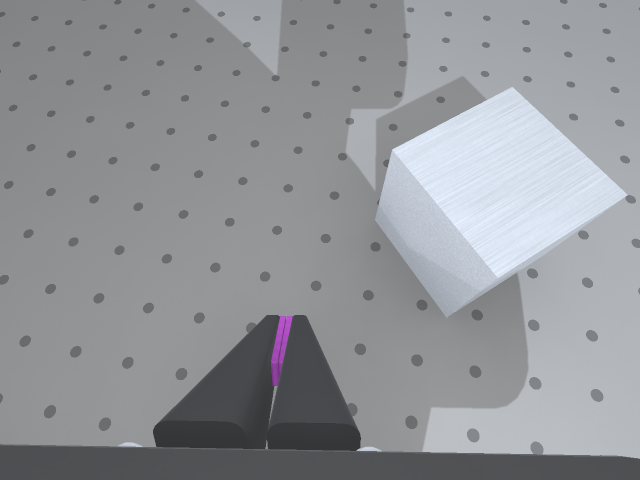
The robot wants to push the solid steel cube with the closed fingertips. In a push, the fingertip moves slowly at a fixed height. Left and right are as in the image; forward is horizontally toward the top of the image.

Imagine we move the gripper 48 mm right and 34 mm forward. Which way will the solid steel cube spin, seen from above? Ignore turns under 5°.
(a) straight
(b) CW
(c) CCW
b
